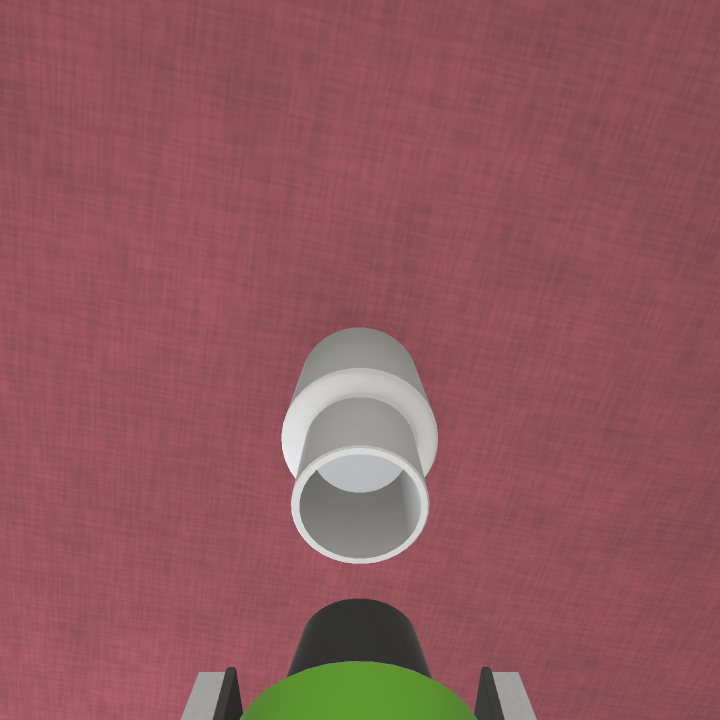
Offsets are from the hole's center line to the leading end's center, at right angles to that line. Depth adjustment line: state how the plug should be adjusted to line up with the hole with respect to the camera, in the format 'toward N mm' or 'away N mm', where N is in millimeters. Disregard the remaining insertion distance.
toward 11.4 mm

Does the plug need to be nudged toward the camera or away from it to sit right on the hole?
Toward it
